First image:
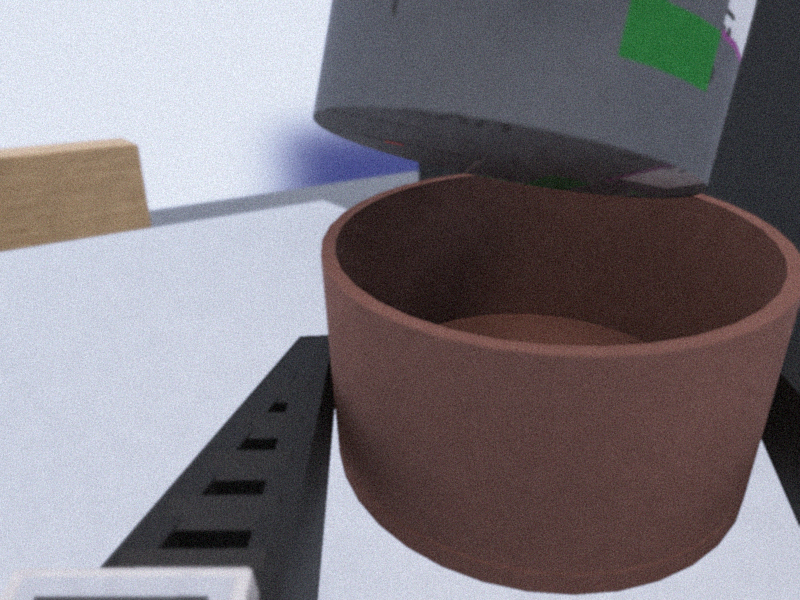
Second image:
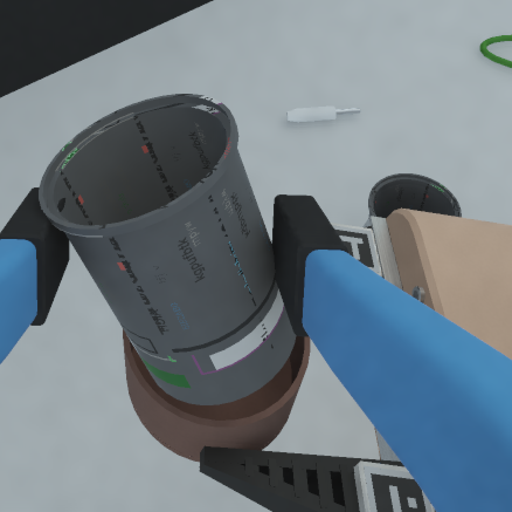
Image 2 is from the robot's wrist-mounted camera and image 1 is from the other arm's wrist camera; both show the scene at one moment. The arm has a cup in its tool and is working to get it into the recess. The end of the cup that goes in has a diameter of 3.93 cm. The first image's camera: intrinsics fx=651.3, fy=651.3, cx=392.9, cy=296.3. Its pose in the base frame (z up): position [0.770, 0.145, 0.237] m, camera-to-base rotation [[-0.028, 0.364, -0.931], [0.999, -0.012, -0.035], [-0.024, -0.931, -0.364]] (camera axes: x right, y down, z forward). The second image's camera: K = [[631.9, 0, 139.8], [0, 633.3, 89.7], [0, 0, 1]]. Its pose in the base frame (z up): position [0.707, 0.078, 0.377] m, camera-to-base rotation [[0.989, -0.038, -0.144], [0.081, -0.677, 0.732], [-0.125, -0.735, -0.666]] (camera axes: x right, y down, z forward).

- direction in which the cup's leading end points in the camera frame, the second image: [0.37, 0.82, 0.43]
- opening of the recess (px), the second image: (215, 327)
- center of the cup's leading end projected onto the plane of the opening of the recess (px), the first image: (497, 236)
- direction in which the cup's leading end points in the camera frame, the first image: [-0.20, 0.98, 0.10]
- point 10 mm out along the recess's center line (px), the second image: (218, 308)
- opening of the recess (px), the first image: (546, 234)
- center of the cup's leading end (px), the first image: (501, 159)
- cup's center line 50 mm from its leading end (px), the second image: (145, 177)

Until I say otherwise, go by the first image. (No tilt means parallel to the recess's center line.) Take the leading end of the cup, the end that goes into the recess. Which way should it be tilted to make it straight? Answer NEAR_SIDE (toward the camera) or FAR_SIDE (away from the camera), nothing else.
FAR_SIDE

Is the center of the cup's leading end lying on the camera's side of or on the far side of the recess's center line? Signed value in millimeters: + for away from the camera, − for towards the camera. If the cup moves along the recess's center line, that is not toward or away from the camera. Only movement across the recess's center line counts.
-1.2
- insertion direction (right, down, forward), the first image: [0.04, 0.89, 0.46]
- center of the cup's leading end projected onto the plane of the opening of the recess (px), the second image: (216, 347)
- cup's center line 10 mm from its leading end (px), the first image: (522, 61)

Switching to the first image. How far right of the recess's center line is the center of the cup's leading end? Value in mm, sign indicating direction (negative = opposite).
-5.2

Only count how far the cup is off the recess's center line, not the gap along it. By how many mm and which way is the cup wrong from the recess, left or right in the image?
5.2 mm left
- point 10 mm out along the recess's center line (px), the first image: (553, 143)

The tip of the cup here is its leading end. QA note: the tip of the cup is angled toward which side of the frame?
Left

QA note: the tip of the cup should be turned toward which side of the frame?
Right
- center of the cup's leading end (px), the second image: (219, 331)
